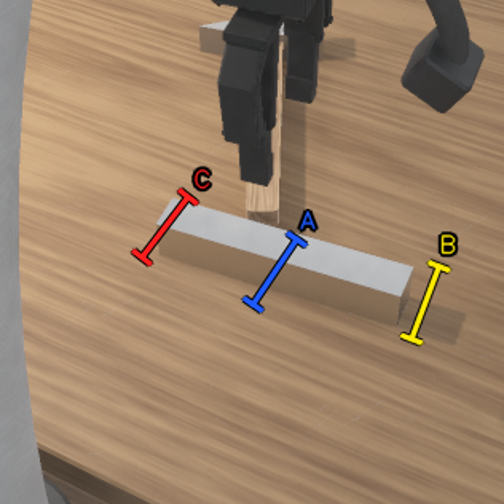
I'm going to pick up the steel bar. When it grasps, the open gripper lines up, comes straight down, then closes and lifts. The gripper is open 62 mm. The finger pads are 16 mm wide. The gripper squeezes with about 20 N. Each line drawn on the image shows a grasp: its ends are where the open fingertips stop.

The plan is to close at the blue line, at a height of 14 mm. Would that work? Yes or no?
Yes
